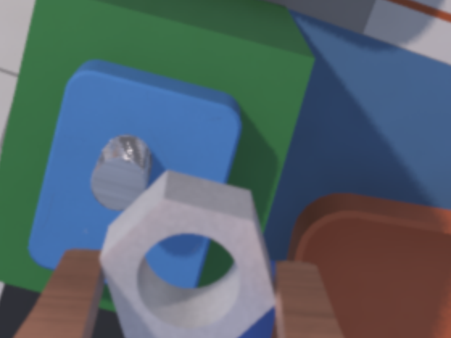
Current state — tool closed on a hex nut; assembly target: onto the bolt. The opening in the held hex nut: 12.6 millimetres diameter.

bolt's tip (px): (117, 184)
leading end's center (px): (190, 245)
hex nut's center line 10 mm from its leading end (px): (188, 280)
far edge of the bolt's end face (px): (112, 210)
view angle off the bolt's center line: 20 deg
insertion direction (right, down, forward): [0.04, -0.20, 0.98]
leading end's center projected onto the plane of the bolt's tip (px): (201, 120)
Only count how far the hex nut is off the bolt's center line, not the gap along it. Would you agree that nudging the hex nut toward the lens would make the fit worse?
Yes
